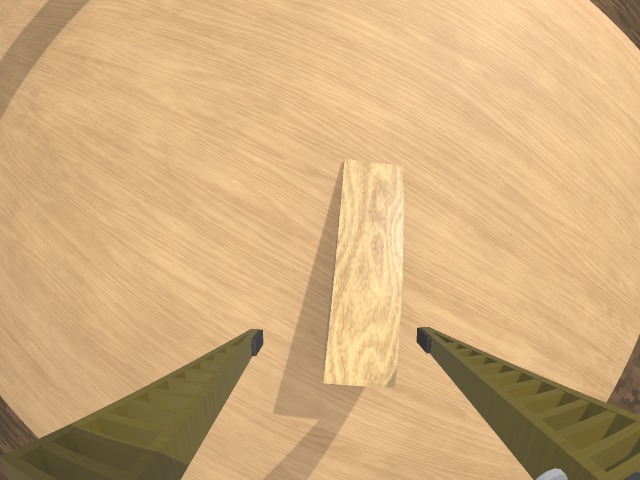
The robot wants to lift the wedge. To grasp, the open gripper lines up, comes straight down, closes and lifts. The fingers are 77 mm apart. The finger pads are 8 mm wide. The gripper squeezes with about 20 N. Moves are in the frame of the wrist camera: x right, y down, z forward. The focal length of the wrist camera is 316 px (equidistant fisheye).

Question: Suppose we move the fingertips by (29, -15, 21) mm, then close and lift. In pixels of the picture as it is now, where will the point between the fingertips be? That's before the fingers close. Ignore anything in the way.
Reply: (390, 299)

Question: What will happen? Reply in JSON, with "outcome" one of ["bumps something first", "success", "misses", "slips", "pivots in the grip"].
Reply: {"outcome": "success"}

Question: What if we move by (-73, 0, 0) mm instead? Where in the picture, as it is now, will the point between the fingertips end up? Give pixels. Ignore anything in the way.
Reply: (198, 332)

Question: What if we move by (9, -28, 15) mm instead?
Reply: (356, 277)

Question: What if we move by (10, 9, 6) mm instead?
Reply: (358, 350)

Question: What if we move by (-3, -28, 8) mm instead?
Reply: (333, 280)

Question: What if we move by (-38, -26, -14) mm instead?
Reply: (255, 291)
